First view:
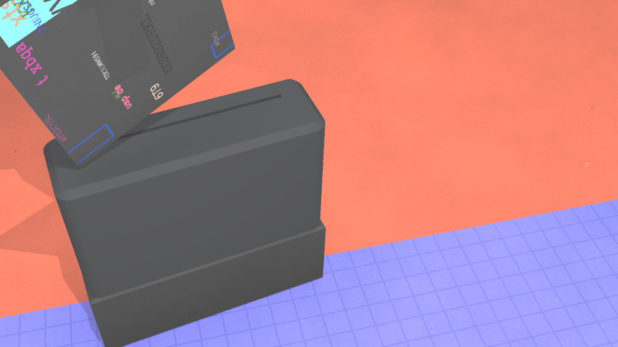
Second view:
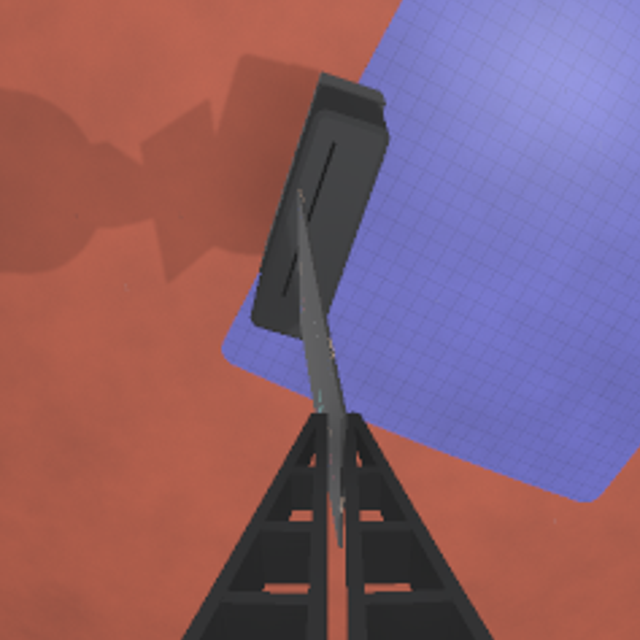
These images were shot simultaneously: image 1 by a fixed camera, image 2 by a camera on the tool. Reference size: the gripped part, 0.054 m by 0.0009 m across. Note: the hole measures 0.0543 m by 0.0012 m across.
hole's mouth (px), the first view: [193, 118]
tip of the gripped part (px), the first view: [159, 105]
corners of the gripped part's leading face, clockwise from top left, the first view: [82, 162], [229, 50], [231, 51], [84, 164]
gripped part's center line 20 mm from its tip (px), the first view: [137, 62]
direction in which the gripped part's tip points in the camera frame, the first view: [0.09, 0.45, 0.89]
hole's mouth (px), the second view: [307, 222]
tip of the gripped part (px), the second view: [300, 258]
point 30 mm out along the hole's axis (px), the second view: [303, 258]
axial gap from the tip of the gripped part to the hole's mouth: 9 mm
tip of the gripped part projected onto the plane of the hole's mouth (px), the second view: [301, 248]
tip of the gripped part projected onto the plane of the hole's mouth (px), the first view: [163, 128]
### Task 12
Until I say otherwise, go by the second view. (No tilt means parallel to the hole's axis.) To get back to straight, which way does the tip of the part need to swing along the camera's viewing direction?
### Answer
Away from the camera
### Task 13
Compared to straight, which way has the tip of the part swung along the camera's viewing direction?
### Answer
Toward the camera
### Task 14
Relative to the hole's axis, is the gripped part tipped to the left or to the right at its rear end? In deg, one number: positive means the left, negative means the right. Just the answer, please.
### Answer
-10.1
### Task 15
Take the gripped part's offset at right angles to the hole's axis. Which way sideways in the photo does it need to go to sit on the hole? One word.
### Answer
right
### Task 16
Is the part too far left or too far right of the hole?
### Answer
left
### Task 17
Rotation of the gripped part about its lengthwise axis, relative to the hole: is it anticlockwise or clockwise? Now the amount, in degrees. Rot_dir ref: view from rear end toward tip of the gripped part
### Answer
anticlockwise, 18.2°
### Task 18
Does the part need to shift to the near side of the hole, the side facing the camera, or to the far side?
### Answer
near
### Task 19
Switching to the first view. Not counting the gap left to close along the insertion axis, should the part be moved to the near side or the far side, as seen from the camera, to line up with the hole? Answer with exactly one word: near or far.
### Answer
far
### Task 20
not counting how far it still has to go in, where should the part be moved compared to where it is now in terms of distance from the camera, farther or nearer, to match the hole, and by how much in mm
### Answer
farther, 2 mm
